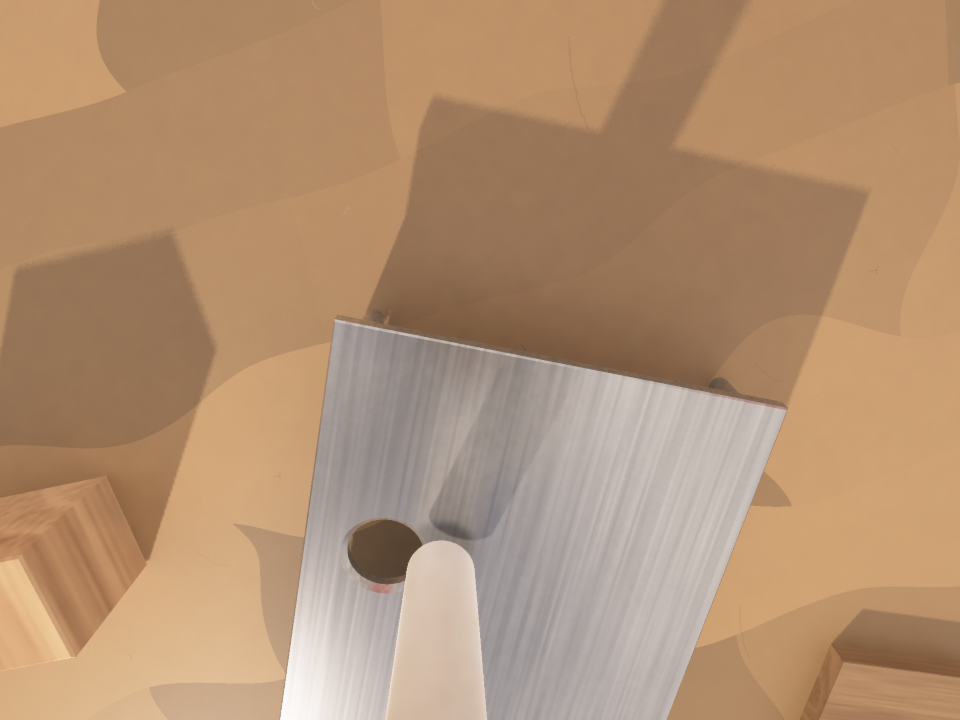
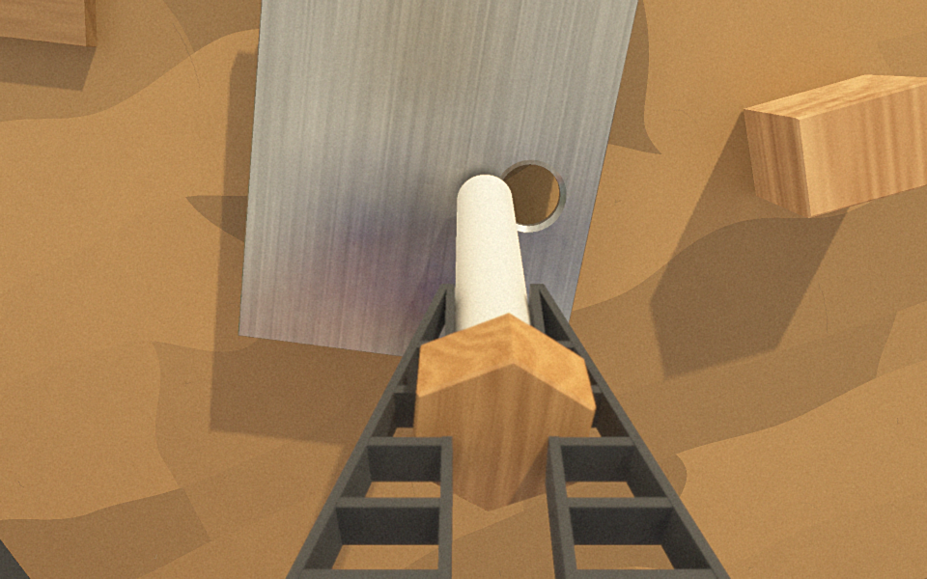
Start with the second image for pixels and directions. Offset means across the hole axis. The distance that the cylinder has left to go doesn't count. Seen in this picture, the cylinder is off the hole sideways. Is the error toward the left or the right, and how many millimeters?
Toward the left, 13.0 mm
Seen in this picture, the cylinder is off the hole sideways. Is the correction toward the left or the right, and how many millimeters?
Toward the right, 13.0 mm
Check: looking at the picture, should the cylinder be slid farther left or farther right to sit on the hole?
Farther right
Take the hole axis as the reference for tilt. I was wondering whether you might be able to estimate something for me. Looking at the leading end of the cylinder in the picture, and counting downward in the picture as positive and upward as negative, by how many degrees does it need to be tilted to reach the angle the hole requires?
+12°
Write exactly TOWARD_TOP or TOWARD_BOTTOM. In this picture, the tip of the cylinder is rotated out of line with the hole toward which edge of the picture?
TOWARD_TOP
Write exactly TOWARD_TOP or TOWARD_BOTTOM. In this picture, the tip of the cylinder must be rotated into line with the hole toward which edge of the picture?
TOWARD_BOTTOM
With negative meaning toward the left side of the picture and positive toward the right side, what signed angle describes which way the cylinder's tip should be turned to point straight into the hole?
-2°
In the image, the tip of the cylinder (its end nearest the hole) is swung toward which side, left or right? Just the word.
right
